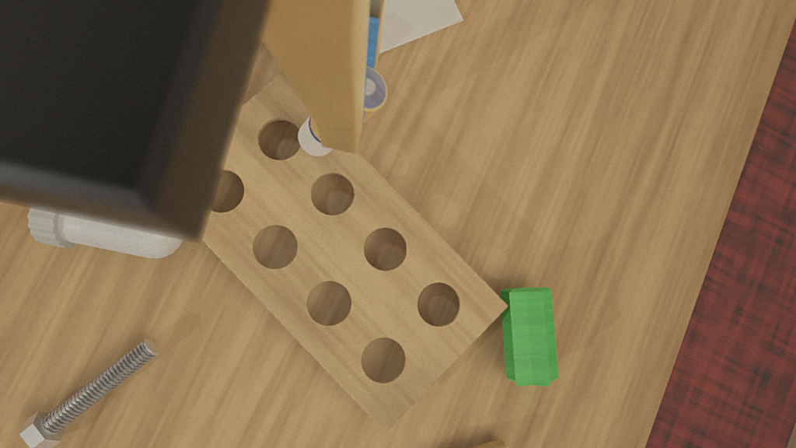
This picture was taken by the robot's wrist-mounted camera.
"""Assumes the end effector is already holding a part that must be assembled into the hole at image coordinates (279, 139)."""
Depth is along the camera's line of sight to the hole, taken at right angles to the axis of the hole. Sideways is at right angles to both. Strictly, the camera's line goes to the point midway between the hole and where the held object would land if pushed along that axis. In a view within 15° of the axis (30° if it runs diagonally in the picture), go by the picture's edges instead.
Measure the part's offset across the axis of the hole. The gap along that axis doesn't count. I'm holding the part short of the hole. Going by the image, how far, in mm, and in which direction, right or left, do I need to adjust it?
13 mm, left
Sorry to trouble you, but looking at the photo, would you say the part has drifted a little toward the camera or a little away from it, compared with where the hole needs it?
toward
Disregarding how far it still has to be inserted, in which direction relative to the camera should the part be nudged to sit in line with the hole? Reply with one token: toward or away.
away
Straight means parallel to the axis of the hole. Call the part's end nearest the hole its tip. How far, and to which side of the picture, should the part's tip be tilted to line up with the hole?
21° to the right
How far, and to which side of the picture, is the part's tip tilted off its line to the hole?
21° to the left
